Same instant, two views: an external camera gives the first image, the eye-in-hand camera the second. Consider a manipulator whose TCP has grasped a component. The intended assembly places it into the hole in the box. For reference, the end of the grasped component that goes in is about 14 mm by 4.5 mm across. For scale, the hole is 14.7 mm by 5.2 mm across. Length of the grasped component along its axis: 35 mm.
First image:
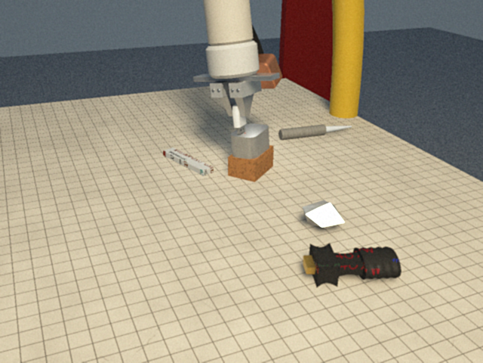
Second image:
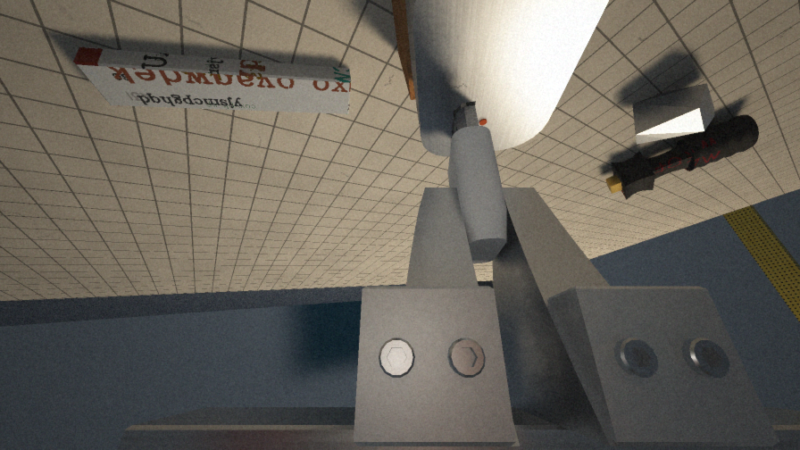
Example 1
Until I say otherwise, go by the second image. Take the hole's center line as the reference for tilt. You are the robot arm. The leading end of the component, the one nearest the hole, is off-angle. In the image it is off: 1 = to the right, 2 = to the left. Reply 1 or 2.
1
